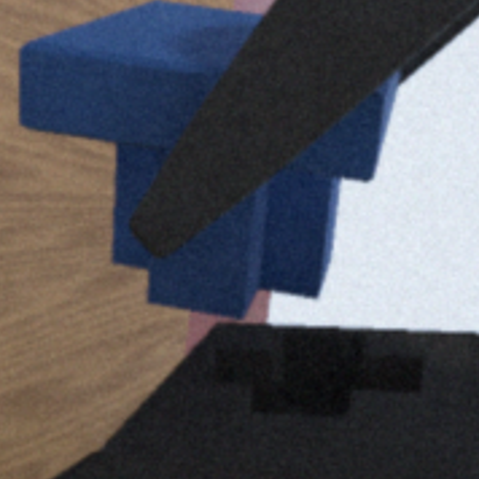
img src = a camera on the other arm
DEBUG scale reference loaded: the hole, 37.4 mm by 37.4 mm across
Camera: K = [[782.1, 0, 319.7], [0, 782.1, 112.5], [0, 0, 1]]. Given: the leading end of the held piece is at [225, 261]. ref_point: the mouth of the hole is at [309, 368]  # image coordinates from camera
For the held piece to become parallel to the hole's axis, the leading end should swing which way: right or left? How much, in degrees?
5° right
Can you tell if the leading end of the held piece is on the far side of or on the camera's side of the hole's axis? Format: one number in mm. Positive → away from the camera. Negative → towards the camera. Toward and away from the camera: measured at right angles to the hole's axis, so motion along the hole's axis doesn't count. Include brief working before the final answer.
Leading end at [225, 261], hole at [309, 368]
Gap along the axis ≈ 15.6 mm
Pushed straight in, it lands at [226, 345]
Its miss has a component of 25.0 px away from the camera
Scale that way ≈ 1.94 px/mm
Offset = 25.0 / 1.94 = 12.9 mm
Answer: 12.9
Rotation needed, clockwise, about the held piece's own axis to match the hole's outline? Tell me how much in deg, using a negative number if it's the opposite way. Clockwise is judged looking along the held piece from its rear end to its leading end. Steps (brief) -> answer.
Across its leading end, its midline runs from [129, 244] to [325, 278]
Matched to the hole, that would run from [129, 244] to [325, 278]
So it's rolled about 0°
Answer: 0
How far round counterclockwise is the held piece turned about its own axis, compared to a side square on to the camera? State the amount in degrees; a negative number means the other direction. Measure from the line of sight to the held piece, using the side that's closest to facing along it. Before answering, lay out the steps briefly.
Across its leading end, its midline runs from [129, 244] to [325, 278]
Square to the camera, that would run from [122, 255] to [326, 267]
So it's rolled about 13° clockwise
Answer: -13
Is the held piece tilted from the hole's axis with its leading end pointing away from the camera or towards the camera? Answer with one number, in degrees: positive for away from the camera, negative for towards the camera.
14
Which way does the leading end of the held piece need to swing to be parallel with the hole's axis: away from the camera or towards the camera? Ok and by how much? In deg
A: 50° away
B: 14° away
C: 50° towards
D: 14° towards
D
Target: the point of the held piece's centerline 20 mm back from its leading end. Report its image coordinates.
[234, 158]
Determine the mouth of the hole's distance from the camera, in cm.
13.9 cm
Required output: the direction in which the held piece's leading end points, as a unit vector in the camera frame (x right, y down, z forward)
[-0.11, 0.96, 0.27]
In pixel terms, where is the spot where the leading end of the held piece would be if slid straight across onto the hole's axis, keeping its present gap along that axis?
[309, 276]
